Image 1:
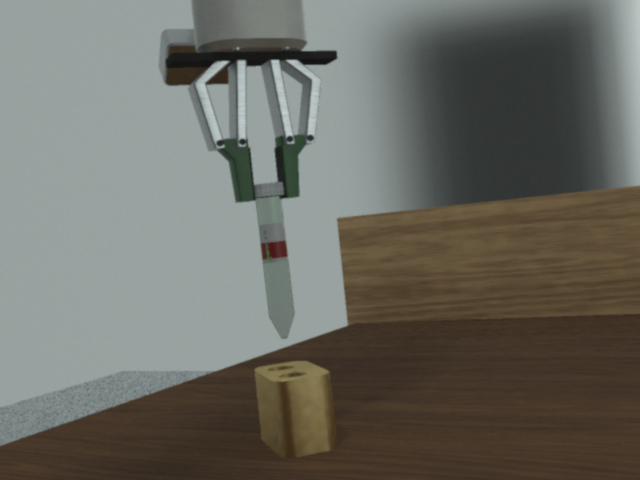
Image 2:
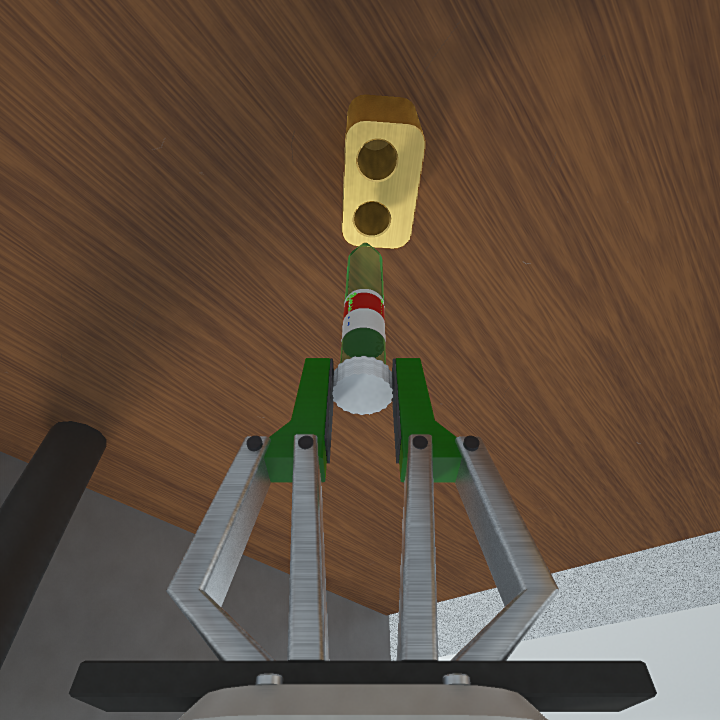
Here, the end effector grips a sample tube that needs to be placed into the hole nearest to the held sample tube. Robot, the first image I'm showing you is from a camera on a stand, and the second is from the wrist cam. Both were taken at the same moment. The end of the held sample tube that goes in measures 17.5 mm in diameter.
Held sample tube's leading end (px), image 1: (284, 338)
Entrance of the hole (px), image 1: (292, 374)
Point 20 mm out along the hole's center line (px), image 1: (289, 345)
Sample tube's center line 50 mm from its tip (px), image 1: (275, 264)
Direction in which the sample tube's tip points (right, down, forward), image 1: [0.11, 0.99, 0.02]
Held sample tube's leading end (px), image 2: (365, 246)
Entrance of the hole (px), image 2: (371, 219)
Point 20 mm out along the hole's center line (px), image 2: (372, 237)
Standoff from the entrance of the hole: 25.7 mm
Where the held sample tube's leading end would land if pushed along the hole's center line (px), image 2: (365, 223)
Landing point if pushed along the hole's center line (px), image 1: (288, 375)
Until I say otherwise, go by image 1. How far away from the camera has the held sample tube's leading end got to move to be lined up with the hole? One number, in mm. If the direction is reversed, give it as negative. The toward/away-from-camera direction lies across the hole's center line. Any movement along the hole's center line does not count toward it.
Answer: 3.3
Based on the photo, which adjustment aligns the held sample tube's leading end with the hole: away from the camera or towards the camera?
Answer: Away
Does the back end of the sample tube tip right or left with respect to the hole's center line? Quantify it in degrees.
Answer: Left, 1 degree
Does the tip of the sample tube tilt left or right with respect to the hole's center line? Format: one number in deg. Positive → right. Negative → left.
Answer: 1
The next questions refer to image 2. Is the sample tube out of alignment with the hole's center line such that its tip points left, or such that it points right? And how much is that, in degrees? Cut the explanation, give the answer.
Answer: Right, 1 degree
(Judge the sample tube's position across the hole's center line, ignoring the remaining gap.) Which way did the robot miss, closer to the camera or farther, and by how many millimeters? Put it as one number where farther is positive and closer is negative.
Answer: +2.1 mm
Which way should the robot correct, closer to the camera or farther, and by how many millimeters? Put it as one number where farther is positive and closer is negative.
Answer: -2.1 mm
